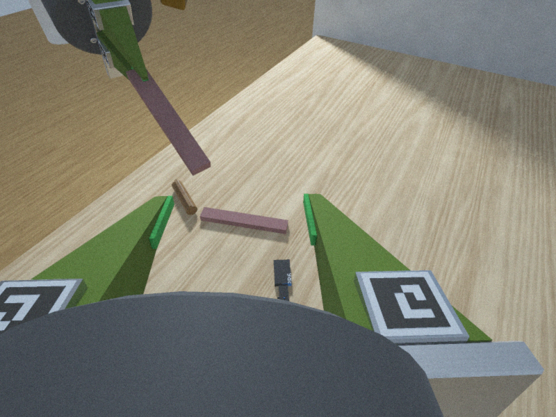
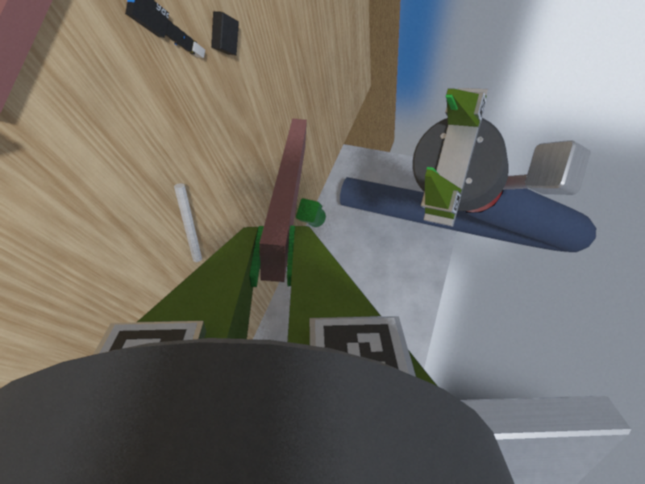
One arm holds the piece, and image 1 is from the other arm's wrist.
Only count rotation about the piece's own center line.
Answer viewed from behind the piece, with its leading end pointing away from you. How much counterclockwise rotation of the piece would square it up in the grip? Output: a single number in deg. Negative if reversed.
4

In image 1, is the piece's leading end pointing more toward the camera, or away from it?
toward
